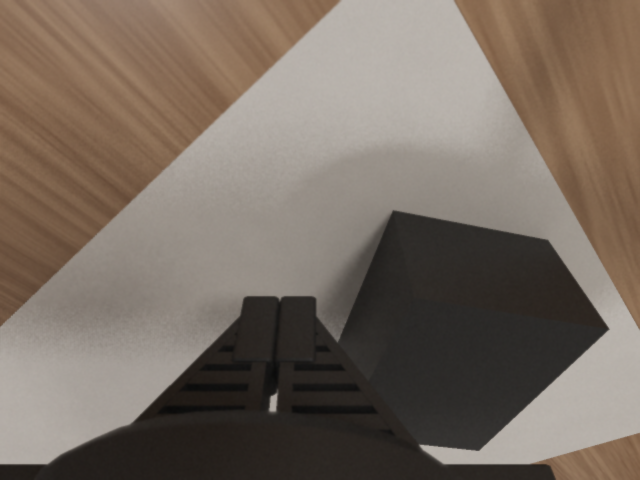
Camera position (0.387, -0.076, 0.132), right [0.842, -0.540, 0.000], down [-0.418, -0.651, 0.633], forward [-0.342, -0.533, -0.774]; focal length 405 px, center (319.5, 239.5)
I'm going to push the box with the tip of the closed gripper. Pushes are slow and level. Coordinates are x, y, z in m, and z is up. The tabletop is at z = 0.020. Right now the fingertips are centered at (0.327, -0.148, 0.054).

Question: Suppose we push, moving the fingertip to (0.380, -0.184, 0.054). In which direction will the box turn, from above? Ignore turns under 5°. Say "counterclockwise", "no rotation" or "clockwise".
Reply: clockwise
